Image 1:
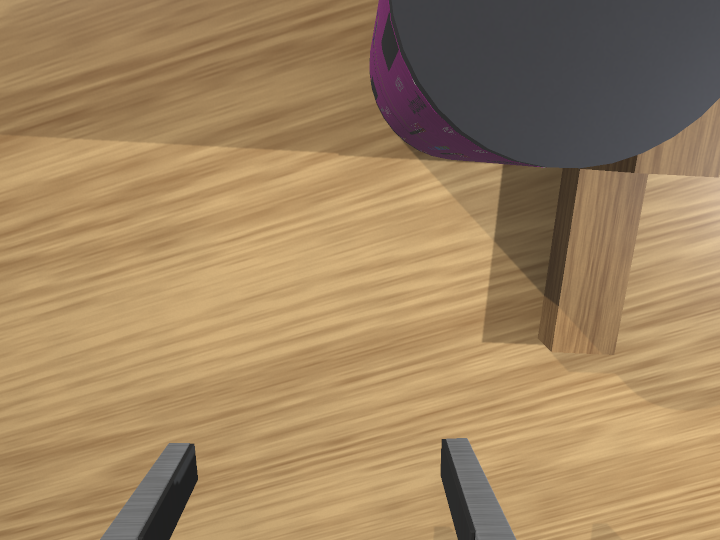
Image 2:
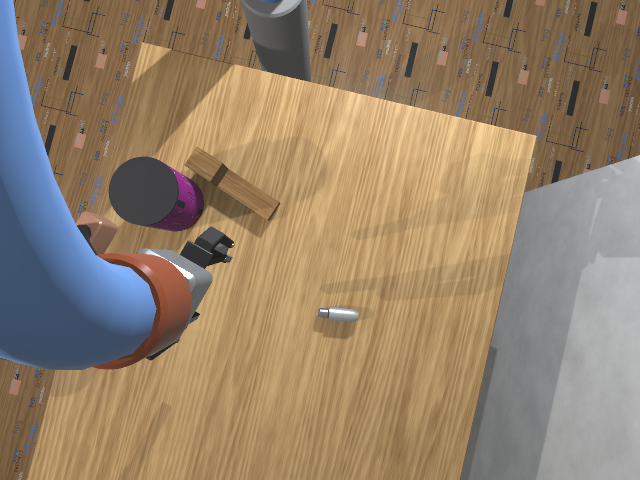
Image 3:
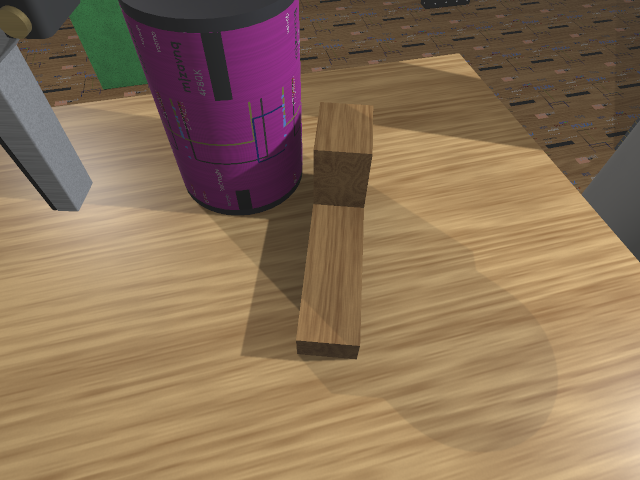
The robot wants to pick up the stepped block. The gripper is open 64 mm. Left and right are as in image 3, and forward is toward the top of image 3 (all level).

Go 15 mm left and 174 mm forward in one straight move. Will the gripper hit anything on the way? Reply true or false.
true
